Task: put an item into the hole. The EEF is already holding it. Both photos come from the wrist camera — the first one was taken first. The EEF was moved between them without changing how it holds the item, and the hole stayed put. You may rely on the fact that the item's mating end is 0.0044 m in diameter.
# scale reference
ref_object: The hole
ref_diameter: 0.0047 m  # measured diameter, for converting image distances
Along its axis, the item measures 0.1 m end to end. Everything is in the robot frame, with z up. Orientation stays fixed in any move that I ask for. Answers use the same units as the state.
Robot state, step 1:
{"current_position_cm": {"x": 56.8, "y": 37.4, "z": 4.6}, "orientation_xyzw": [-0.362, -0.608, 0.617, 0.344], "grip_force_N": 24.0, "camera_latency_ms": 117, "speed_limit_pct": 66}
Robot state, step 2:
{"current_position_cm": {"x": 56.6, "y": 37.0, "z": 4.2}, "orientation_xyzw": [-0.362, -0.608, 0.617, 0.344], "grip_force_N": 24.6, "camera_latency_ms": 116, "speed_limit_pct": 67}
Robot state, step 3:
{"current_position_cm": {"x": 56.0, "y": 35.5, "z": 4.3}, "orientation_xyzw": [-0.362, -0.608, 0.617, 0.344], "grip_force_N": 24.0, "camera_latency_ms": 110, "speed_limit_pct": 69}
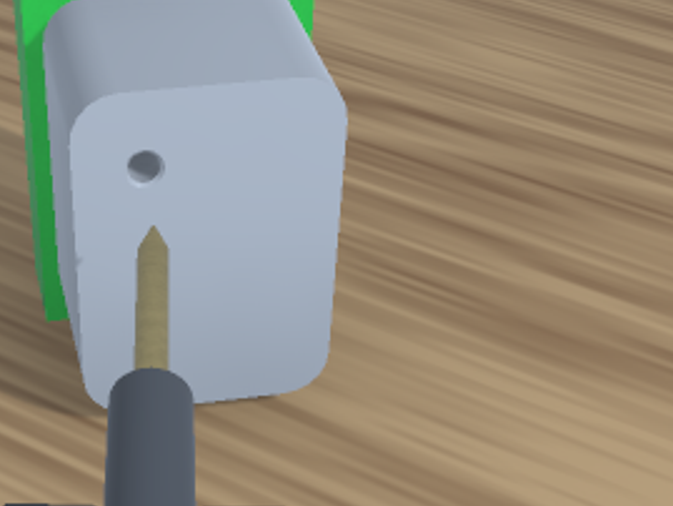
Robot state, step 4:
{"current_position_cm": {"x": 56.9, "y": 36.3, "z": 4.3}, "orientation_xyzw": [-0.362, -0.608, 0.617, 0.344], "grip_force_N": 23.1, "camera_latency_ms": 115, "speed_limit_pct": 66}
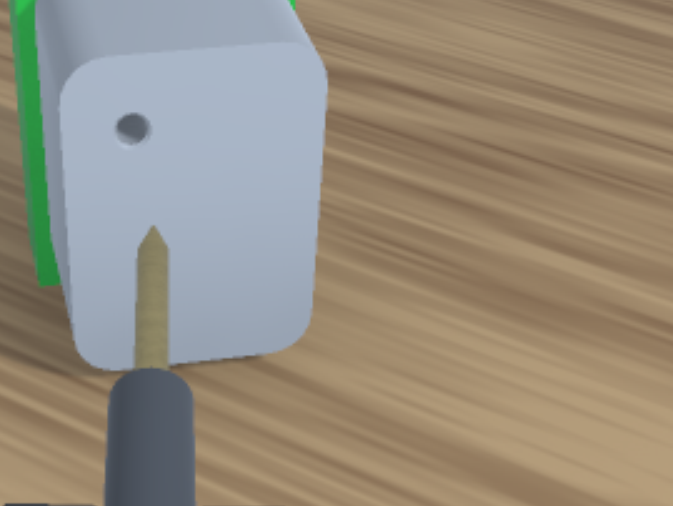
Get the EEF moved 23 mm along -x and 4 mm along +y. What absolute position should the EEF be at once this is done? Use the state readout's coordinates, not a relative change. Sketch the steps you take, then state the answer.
Now at {"x": 56.9, "y": 36.3, "z": 4.3}
Move by {"x": -2.3, "y": 0.4, "z": 0.0}
x: 56.9 - 2.3 = 54.6
y: 36.3 + 0.4 = 36.7
z: 4.3 + 0.0 = 4.3
So: {"x": 54.6, "y": 36.7, "z": 4.3}
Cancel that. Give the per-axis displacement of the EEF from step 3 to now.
{"x": 0.9, "y": 0.8, "z": 0.0}
